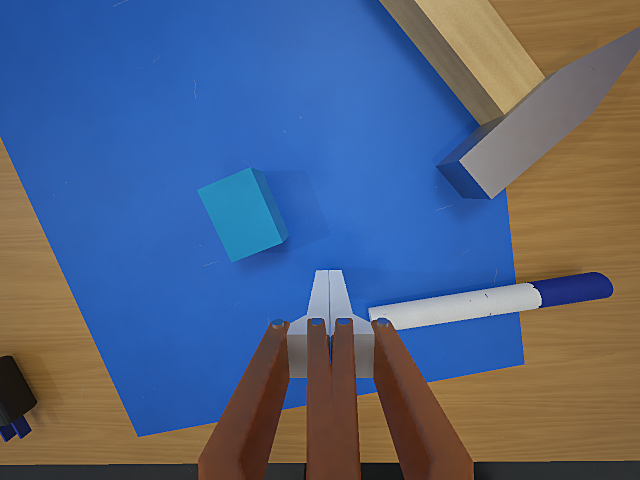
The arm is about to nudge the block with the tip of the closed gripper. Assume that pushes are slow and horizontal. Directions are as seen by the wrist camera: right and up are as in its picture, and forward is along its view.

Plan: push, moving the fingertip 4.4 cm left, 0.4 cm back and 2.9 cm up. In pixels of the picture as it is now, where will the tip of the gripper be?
[258, 238]

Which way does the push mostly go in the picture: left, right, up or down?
left

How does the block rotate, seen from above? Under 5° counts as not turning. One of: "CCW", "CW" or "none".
CW
